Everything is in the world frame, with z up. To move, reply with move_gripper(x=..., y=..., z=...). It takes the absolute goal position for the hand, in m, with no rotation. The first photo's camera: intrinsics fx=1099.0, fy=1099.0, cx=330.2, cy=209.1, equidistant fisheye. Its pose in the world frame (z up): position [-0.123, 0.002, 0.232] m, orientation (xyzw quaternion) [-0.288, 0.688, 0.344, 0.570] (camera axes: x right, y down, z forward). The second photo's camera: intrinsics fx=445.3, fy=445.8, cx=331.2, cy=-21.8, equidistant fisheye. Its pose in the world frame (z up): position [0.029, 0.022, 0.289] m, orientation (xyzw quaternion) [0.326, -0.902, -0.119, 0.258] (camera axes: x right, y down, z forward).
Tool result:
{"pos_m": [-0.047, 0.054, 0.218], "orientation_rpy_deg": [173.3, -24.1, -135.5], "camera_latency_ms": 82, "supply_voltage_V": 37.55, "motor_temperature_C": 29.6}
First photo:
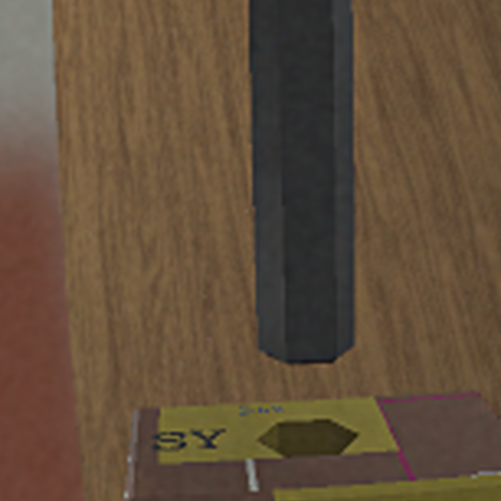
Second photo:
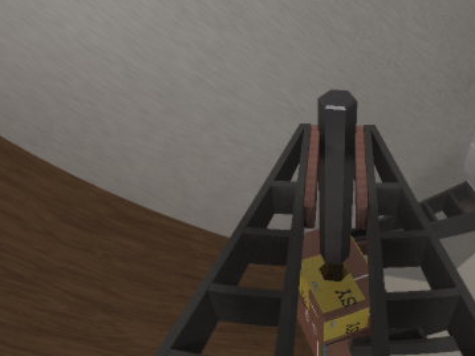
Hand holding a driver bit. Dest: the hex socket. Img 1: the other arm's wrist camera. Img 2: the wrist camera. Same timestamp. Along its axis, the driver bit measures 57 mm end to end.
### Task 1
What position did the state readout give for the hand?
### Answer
[-0.047, 0.054, 0.218]
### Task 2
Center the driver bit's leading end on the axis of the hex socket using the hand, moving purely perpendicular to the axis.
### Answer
move_gripper(x=-0.047, y=0.054, z=0.218)
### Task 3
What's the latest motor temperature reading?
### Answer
29.6 C
